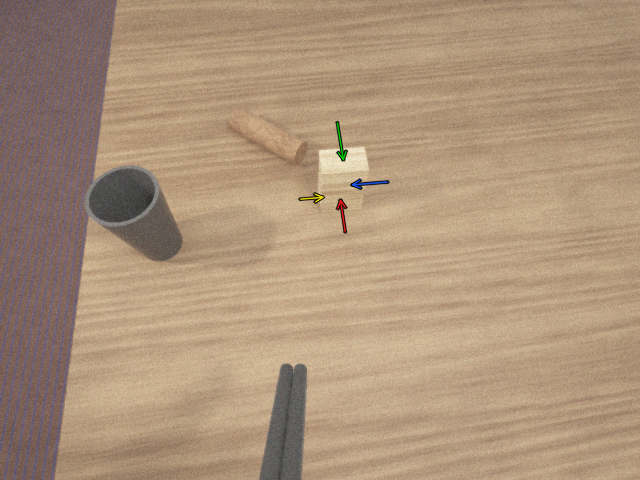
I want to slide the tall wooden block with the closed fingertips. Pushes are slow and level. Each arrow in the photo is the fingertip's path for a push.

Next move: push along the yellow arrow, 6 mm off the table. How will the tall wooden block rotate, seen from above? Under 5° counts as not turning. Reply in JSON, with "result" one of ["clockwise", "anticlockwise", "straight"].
{"result": "straight"}
